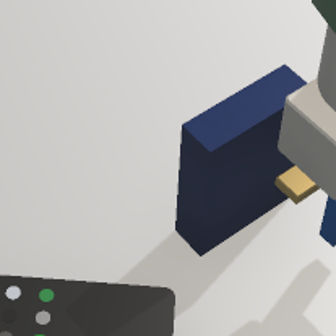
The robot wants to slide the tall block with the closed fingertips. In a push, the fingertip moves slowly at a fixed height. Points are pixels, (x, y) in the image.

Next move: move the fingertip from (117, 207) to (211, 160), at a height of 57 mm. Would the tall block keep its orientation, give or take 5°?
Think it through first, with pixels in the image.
In the image, it goes mostly right.
The center of mass is at (241, 162). Projected to the push's height, it's at (244, 144).
The push's line passes through the center of mass.
Pushing right, through the center of mass, slides it with almost no turn.
Answer: Yes.
